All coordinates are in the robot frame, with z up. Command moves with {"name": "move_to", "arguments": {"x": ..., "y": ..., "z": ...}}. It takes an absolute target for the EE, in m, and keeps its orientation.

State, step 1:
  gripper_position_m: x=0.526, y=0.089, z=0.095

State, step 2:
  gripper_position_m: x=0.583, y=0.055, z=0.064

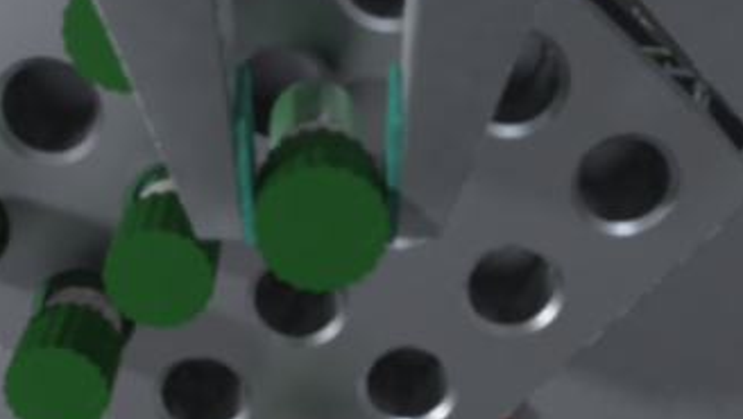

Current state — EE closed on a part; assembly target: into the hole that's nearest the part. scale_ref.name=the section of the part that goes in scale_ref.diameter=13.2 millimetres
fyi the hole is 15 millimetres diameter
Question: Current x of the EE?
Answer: 0.583
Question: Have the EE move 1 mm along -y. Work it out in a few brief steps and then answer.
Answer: Now at x=0.583, y=0.055, z=0.064
Move by x=0.000, y=-0.001, z=0.000
x: 0.583 + 0.000 = 0.583
y: 0.055 - 0.001 = 0.054
z: 0.064 + 0.000 = 0.064
Answer: {"name": "move_to", "arguments": {"x": 0.583, "y": 0.054, "z": 0.064}}
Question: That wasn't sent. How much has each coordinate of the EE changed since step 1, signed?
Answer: x=0.057, y=-0.034, z=-0.031
